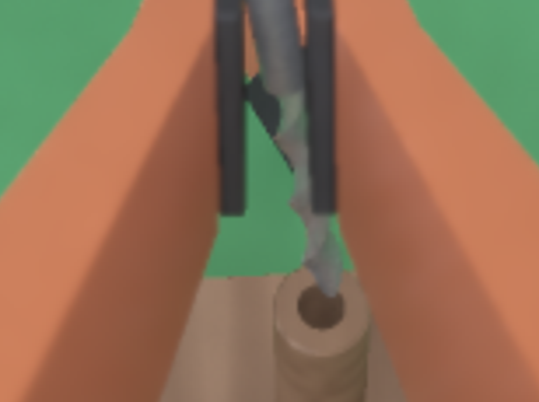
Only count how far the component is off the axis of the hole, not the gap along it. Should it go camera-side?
Yes.

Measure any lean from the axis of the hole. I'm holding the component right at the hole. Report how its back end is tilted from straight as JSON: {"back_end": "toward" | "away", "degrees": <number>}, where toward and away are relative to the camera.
{"back_end": "toward", "degrees": 1.7}

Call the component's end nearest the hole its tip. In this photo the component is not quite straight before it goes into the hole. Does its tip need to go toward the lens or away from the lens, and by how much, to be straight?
Toward the lens, 1.7°

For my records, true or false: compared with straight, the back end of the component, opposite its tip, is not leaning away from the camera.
True

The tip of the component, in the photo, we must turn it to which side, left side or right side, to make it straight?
left

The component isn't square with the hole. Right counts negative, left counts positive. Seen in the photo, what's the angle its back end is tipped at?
6.3°
